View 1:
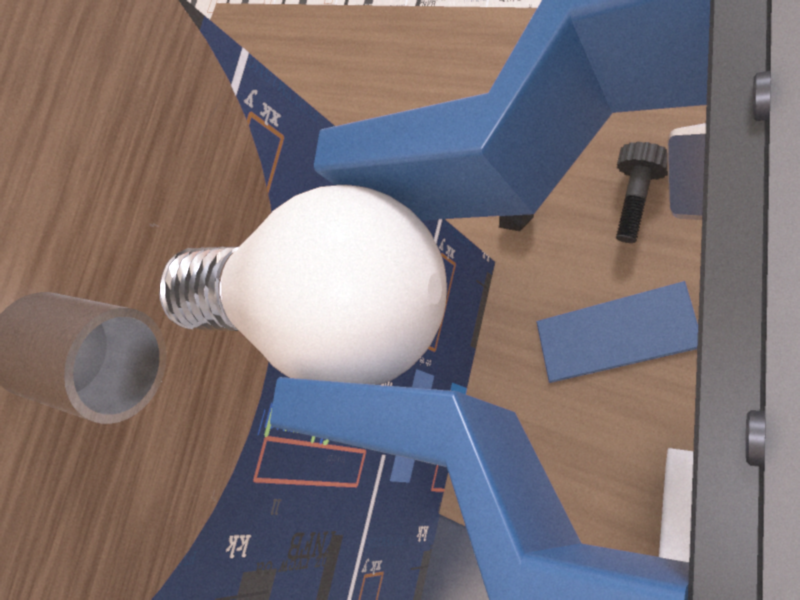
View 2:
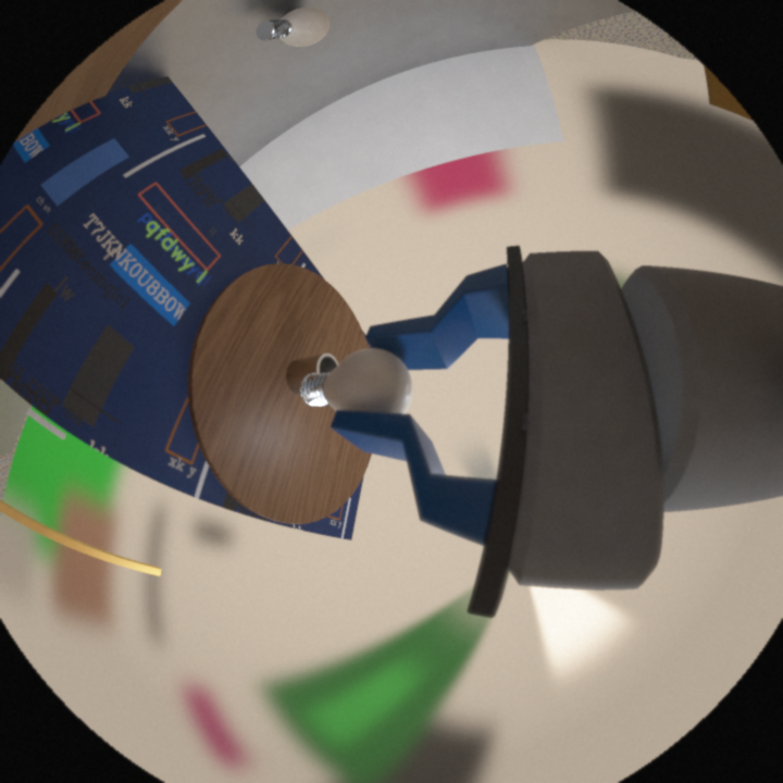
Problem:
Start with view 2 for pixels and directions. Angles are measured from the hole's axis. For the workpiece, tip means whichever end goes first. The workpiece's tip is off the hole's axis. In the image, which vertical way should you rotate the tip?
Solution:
Down
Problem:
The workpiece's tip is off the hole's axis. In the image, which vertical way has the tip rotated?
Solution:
Up
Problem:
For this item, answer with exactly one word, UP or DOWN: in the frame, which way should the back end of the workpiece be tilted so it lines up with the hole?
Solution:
UP
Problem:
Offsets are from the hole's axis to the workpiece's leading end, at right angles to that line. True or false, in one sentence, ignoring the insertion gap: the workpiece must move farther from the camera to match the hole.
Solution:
True, it must move farther from the camera.
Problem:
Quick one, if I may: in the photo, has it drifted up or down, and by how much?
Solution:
Down, 6.5 mm
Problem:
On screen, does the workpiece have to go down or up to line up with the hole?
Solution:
Up
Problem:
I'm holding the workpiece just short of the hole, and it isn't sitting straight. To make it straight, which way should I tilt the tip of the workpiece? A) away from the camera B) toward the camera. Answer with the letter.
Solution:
B
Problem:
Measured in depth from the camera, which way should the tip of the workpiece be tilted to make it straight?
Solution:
Toward the camera
